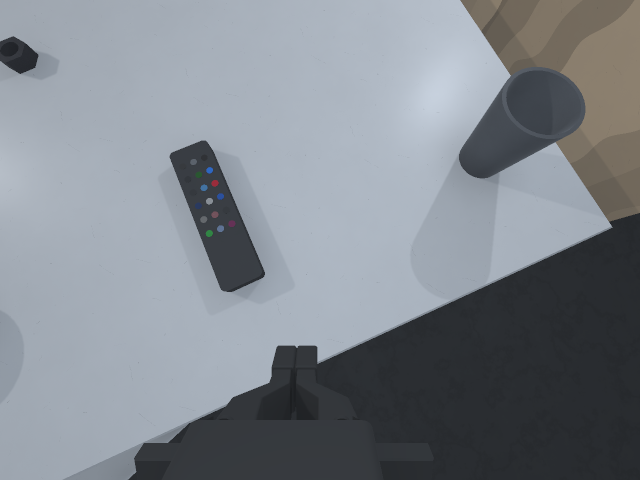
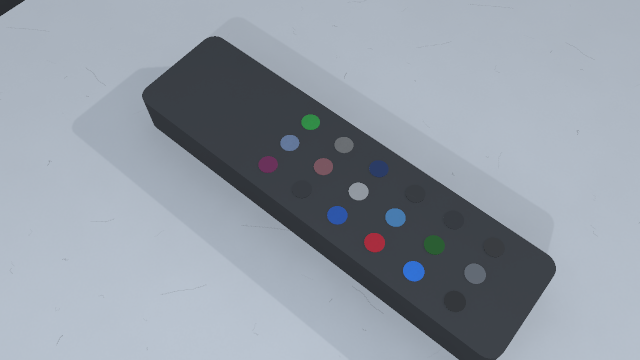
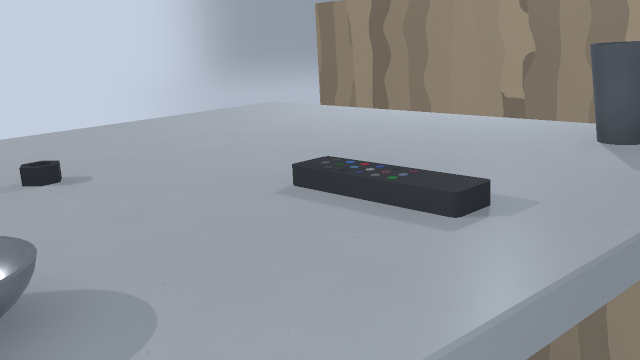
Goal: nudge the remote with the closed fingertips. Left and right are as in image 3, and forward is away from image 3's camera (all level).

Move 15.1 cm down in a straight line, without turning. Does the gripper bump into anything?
Yes
